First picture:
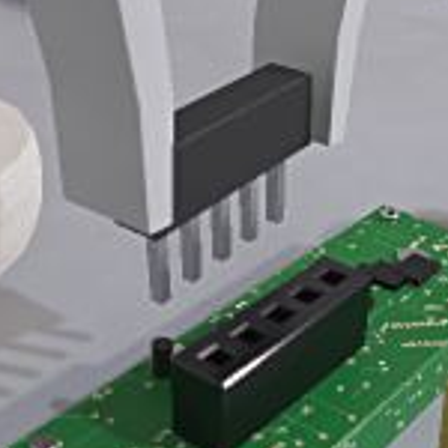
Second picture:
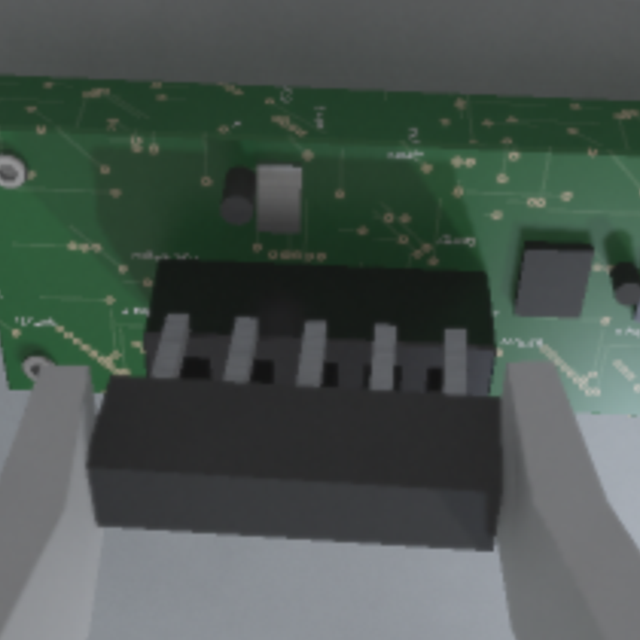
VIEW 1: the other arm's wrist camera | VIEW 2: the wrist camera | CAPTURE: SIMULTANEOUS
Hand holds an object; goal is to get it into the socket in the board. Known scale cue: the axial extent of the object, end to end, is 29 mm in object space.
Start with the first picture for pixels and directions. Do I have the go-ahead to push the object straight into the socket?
Not yet. Swing the object's back end 2.7° away from the viewer, pivoting on its leading end. Move the object 10.2 mm to the right and 7.4 mm toward the viewer. Then push it straight in.
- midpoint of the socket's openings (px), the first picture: [278, 313]
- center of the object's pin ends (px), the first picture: [221, 257]
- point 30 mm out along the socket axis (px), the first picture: [286, 154]
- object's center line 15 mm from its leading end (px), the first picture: [219, 182]
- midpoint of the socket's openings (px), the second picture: [318, 377]
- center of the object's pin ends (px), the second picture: [316, 329]
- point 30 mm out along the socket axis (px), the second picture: [310, 553]
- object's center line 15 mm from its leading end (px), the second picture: [304, 415]
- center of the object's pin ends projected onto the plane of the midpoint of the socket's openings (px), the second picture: [317, 295]
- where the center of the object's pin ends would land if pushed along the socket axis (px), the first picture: [221, 288]
